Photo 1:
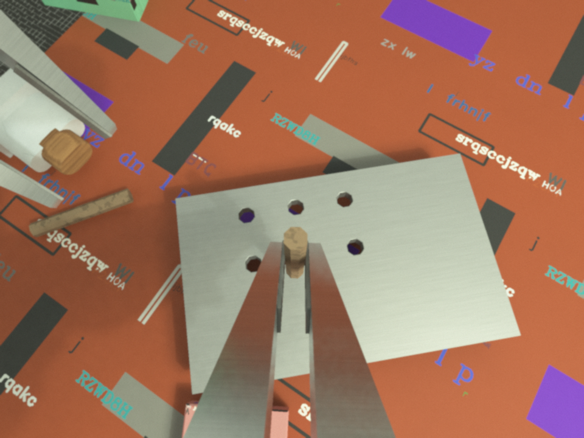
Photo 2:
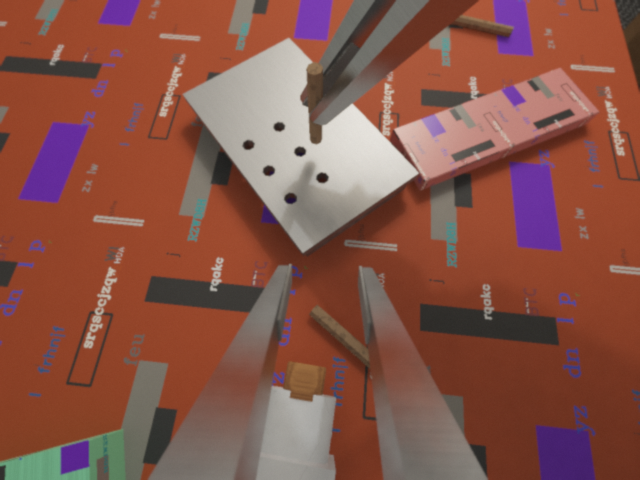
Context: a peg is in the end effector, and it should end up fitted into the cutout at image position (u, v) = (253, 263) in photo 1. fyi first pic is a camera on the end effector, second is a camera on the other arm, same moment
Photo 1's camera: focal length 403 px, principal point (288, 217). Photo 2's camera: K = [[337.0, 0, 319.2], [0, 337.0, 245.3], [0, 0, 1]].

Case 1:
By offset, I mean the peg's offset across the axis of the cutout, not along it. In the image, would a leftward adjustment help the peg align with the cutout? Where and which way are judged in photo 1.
Yes
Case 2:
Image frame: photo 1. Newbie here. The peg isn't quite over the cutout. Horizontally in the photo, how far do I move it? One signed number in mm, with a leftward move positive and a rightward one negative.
+17.6 mm
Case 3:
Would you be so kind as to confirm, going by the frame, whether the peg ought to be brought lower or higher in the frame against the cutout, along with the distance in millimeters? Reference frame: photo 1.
Higher, 4.8 mm
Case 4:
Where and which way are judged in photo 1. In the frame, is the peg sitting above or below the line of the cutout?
Below
